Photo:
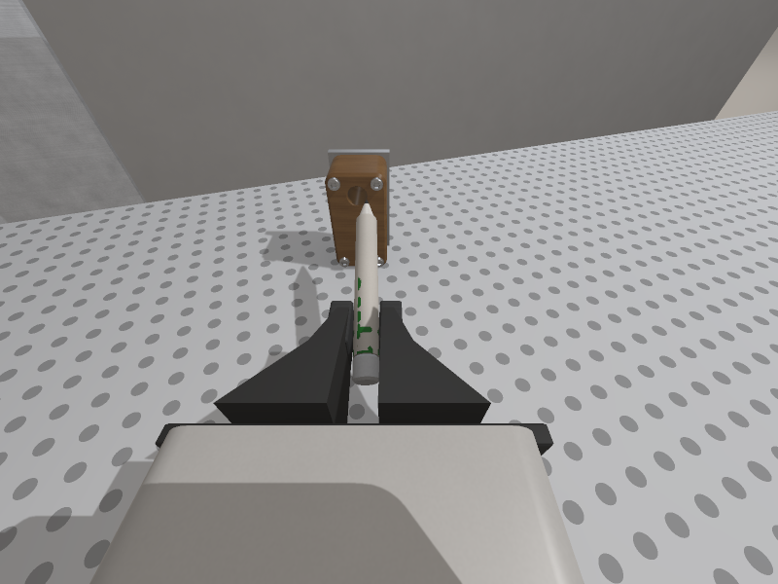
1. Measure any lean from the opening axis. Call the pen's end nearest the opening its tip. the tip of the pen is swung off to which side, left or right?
left
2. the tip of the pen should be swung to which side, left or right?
right
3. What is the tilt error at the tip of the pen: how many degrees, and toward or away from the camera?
15° toward the camera
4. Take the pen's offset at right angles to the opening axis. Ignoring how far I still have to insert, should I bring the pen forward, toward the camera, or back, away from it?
I should bring it back.
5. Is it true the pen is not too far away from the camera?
Yes
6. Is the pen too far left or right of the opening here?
right
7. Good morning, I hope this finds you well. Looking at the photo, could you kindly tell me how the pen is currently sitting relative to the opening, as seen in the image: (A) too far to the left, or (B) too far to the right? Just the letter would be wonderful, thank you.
B
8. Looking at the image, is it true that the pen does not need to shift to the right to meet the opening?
Yes
